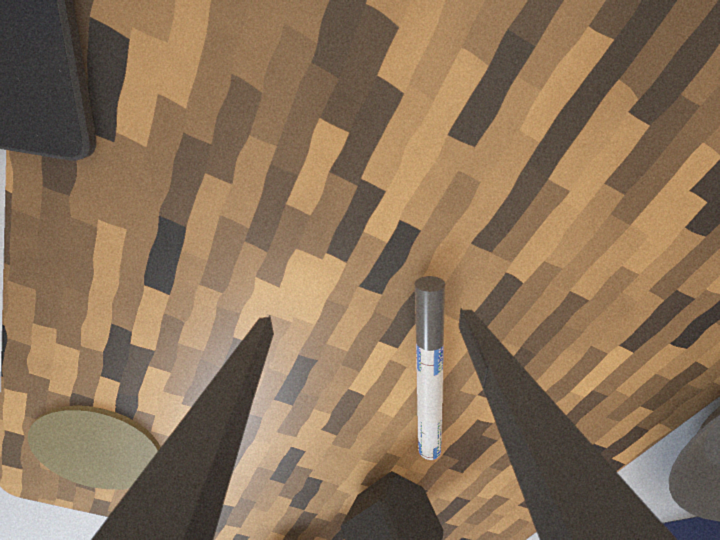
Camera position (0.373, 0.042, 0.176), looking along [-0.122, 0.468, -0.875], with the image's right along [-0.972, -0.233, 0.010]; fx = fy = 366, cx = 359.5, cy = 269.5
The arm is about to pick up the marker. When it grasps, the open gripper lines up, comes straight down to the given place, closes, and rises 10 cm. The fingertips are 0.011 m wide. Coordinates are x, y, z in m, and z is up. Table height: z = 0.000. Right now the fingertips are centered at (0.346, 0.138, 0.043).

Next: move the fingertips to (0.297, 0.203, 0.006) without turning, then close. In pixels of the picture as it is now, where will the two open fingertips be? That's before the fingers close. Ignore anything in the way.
(347, 382) and (479, 377)

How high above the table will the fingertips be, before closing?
0.006 m

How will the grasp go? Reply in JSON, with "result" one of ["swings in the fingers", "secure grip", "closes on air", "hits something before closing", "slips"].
{"result": "secure grip"}

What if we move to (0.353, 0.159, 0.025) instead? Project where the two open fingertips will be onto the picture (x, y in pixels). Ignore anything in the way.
(260, 332) and (422, 326)

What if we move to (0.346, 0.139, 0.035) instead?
(275, 315) and (454, 308)

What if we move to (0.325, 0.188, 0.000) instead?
(310, 351) and (445, 346)

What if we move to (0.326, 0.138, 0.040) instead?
(316, 327) and (498, 321)

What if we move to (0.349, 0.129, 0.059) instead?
(261, 329) and (471, 321)
